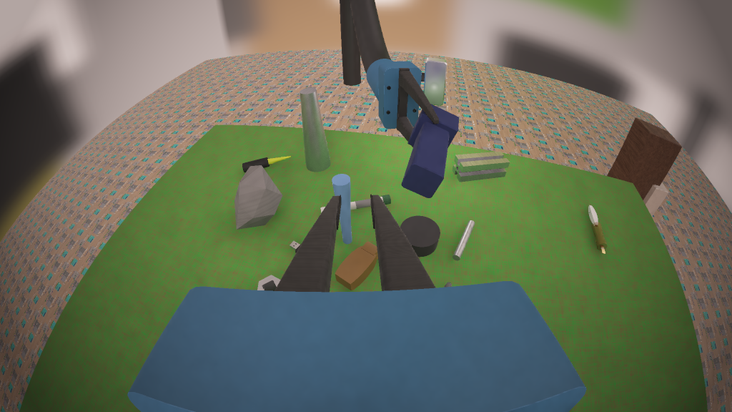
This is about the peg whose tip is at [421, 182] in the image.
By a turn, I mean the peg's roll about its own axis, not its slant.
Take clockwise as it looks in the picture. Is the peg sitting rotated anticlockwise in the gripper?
No
